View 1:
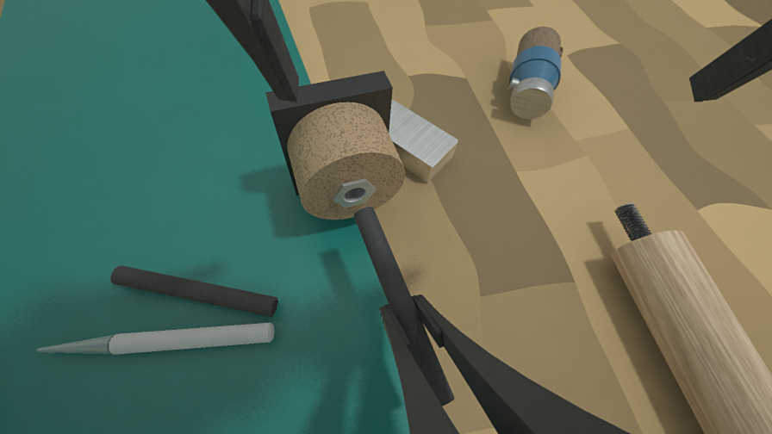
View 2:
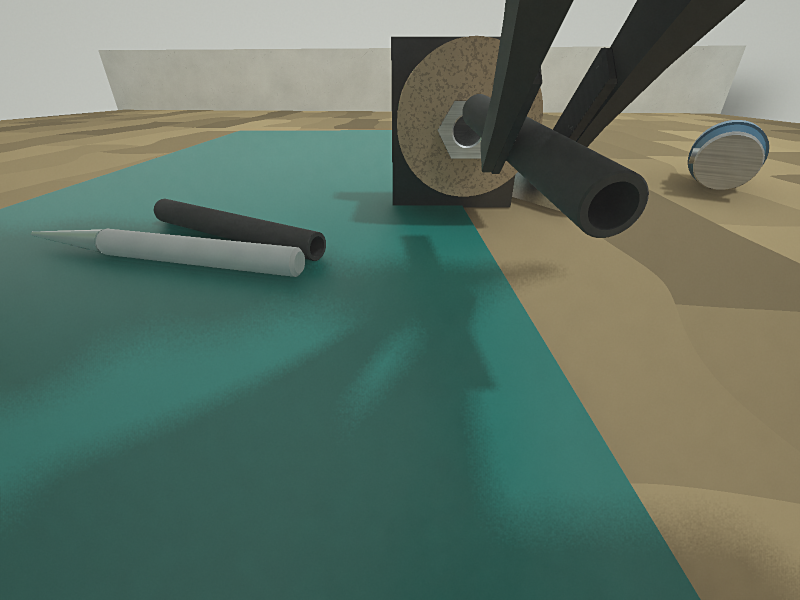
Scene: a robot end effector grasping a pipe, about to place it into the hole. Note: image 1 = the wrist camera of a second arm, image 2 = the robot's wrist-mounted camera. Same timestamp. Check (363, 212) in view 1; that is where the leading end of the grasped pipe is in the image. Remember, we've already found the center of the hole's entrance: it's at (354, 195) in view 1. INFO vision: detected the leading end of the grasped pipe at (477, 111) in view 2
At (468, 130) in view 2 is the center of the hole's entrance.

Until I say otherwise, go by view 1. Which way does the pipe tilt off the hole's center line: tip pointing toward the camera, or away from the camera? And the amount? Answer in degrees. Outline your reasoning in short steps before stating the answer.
Tip at (363, 212)
50 mm back along its center line: (411, 327)
If it were straight, that would be at (405, 328)
The difference has a component of 2.1 px away from the camera
At about 0.46 px/mm, that's 2.1 / 0.46 = 4.6 mm
Its rear end leans asin(4.6 / 50) = 5° that way, so its tip points toward the camera
Answer: 5° toward
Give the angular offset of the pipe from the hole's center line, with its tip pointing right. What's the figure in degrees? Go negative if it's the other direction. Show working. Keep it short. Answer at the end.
Tip at (363, 212)
50 mm back along its center line: (411, 327)
If it were straight, that would be at (405, 328)
The difference has a component of 6.2 px right
At about 2.77 px/mm, that's 6.2 / 2.77 = 2.2 mm
Its rear end leans asin(2.2 / 50) = 3° that way, so its tip points left
Answer: -3
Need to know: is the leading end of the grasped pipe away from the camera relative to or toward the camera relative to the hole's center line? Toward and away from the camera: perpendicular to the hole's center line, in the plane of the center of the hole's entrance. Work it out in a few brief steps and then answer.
Tip at (363, 212), hole at (354, 195)
Gap along the axis ≈ 13.8 mm
Pushed straight in, it lands at (354, 186)
Its miss has a component of 8.0 px toward the camera
Scale that way ≈ 1.22 px/mm
Offset = 8.0 / 1.22 = 6.6 mm
Answer: Toward
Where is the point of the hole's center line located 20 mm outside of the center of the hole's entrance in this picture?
(368, 232)
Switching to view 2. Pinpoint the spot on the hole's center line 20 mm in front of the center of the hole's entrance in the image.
(479, 138)
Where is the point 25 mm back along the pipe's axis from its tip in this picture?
(501, 127)
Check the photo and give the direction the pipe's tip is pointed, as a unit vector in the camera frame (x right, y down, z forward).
[-0.06, -0.57, 0.82]
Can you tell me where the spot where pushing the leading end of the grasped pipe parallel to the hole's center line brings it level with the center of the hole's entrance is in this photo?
(470, 108)
